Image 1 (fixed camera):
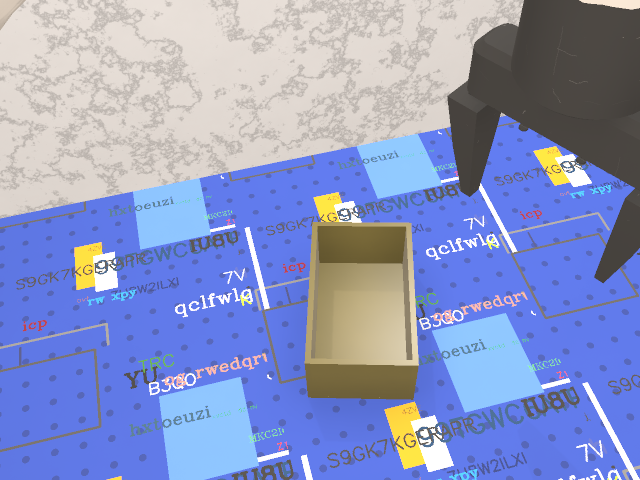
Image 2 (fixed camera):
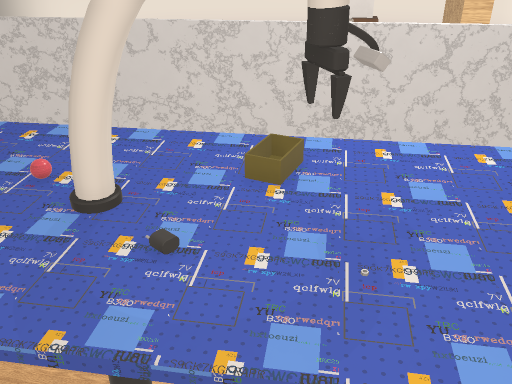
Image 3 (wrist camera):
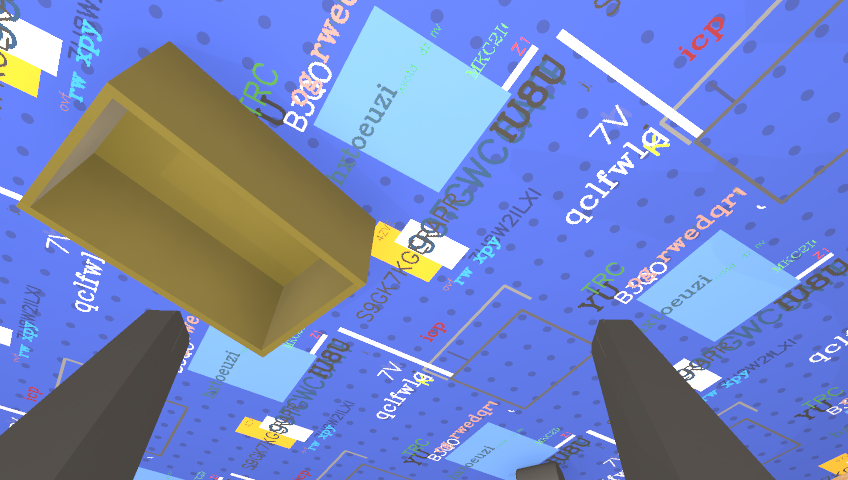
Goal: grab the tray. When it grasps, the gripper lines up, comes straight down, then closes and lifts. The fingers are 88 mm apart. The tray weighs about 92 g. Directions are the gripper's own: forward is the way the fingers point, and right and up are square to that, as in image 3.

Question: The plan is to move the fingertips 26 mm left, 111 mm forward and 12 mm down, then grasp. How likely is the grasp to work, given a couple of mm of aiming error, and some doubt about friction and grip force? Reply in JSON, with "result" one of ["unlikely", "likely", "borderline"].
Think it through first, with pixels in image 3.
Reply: Open fingertips: (237, 144) and (452, 148)
Their height above the table: 33 mm
Way in: a finger hits the tray at (224, 172).
Answer: {"result": "unlikely"}
